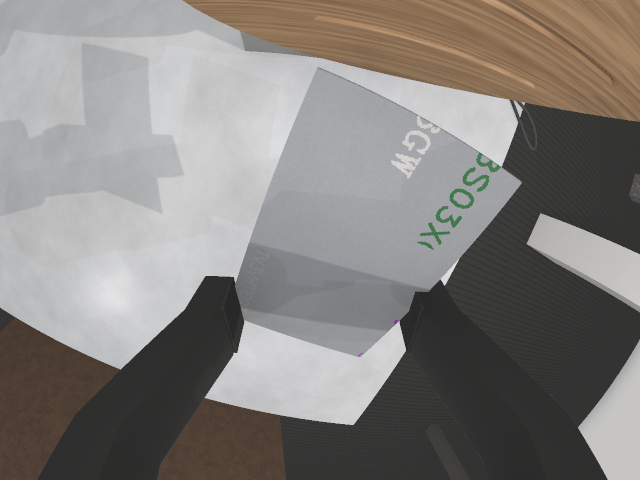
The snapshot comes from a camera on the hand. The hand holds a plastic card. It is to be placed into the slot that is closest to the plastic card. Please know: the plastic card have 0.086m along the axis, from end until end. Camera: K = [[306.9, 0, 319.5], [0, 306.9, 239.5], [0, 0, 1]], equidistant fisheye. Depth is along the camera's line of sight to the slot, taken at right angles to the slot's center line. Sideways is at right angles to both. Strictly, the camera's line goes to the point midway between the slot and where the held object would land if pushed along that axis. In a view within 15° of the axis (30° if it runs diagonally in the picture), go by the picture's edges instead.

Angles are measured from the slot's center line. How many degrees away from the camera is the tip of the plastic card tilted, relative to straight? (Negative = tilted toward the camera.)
-14°
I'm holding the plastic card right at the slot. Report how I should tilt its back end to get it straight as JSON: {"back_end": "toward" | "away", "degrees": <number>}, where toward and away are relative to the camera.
{"back_end": "toward", "degrees": 14}
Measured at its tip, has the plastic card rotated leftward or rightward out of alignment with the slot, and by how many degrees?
Rightward, 24°
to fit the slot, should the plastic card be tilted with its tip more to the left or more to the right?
left
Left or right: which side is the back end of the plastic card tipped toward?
Left
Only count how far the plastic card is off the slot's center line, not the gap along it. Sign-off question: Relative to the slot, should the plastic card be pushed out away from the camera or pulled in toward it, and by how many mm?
In toward the camera, 2.8 mm
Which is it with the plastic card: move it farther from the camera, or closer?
Move it closer to the camera, 2.8 mm.
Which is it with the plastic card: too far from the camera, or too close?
Too far from the camera, 2.8 mm.
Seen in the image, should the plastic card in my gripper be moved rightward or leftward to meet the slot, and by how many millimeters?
Rightward, 1.4 mm
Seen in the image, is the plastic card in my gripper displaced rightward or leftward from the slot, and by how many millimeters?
Leftward, 1.4 mm
